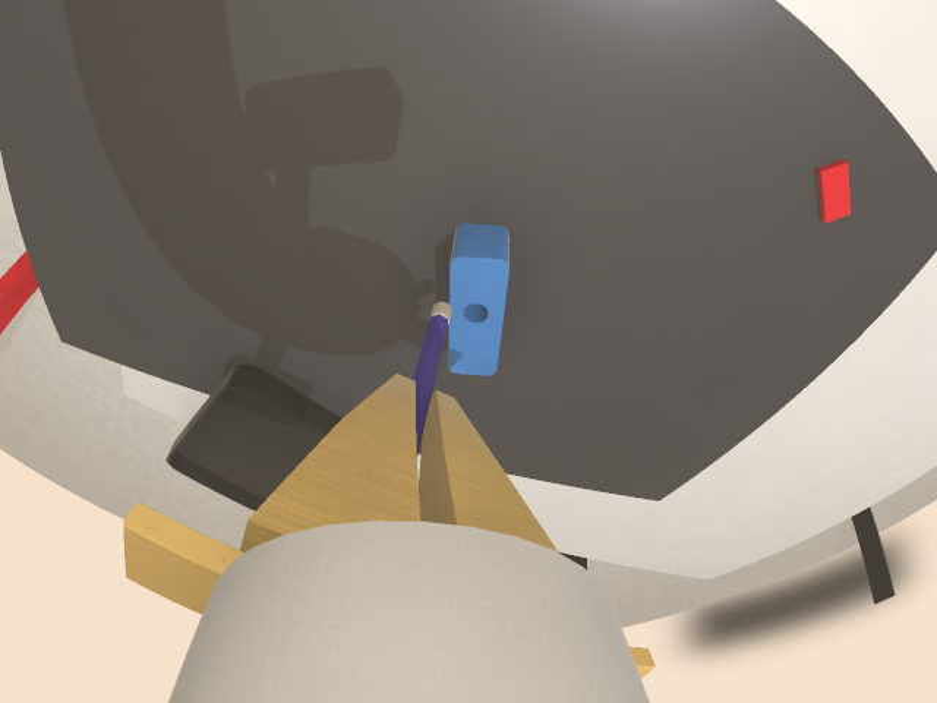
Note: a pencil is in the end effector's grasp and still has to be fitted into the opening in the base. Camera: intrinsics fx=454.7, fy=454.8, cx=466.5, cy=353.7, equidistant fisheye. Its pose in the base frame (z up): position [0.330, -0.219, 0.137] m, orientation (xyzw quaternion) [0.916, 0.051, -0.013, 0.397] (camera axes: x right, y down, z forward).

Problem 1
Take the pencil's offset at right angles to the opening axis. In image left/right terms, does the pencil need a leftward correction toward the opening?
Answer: No

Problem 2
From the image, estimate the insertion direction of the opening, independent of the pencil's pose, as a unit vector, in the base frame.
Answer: [0.00, 0.00, -1.00]

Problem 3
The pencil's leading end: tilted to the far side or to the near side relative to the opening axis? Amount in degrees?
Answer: Far side, 3.6 degrees

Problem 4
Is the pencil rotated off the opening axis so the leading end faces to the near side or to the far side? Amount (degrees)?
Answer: Far side, 3.6 degrees

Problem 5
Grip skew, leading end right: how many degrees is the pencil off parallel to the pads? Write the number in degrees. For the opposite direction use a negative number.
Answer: 0.0

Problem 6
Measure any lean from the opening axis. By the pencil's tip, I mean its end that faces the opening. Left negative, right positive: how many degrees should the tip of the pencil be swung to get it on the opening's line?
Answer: -3.4°

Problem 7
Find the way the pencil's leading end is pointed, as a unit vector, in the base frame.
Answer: [0.06, -0.06, -1.00]

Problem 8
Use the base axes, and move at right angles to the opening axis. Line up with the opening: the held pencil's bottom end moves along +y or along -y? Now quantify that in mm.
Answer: -y, 5.1 mm

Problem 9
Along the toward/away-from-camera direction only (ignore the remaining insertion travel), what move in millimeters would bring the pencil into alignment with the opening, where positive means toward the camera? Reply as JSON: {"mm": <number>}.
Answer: {"mm": -4.9}

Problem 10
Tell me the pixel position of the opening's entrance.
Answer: [475, 313]

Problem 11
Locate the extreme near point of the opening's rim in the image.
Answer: [477, 303]

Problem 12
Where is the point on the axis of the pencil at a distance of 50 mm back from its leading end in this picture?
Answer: [421, 391]

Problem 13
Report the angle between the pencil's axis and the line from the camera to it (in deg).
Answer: 38.2 degrees

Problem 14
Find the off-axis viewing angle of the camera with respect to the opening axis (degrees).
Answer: 41.6 degrees

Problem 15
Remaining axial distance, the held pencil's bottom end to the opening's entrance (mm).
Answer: 4.6 mm

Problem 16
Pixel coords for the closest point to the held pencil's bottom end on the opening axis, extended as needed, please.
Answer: [475, 320]

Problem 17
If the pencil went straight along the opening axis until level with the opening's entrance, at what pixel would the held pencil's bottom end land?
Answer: [443, 301]
